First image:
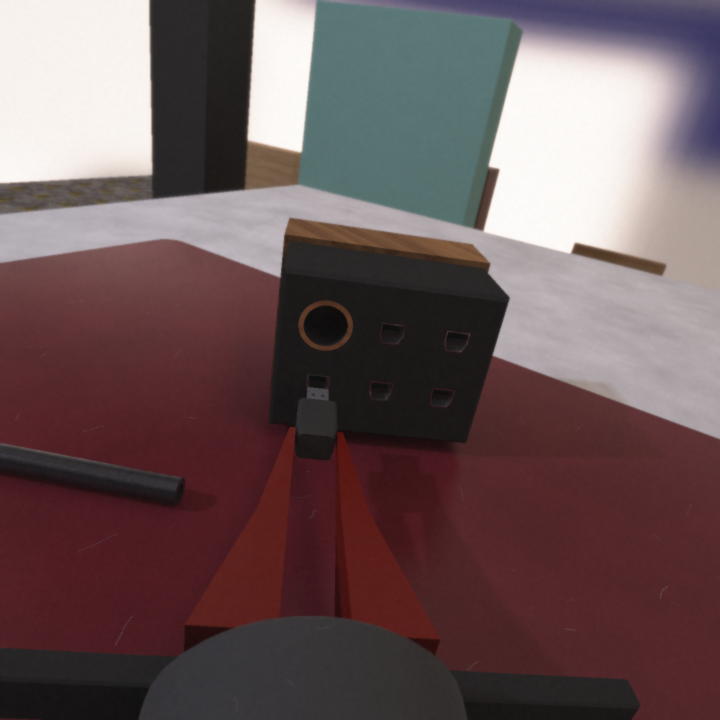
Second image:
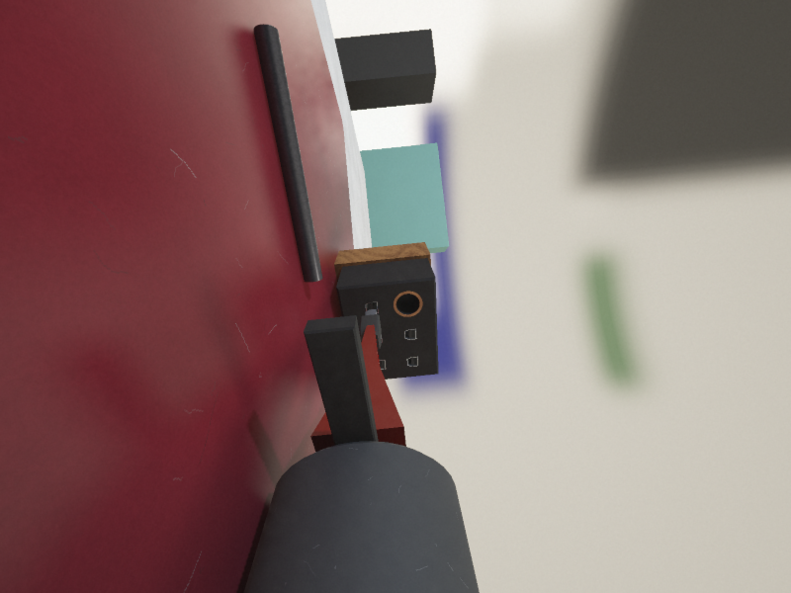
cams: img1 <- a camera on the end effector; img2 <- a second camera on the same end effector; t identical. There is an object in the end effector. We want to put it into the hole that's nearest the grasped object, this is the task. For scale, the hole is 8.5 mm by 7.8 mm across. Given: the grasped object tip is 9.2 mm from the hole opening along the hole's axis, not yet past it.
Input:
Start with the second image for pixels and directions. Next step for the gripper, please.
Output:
It's lined up and straight, so slide it straight in.
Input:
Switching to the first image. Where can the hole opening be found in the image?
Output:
(317, 384)
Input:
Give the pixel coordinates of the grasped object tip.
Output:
(317, 395)
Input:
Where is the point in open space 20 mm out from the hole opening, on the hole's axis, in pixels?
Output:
(316, 410)
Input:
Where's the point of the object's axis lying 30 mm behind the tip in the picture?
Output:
(315, 441)
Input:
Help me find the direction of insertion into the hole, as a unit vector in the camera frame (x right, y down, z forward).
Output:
[-0.05, -0.45, 0.89]
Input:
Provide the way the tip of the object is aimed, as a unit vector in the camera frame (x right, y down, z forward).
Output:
[-0.04, -0.45, 0.89]
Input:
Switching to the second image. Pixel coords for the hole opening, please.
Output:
(371, 308)
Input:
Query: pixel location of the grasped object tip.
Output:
(371, 314)
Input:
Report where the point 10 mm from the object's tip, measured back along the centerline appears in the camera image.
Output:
(371, 322)
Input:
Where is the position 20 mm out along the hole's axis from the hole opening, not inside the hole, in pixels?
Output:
(371, 323)
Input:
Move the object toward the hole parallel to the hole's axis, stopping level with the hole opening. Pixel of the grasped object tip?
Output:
(371, 308)
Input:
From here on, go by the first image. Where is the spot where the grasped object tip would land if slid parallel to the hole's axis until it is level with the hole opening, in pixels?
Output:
(317, 384)
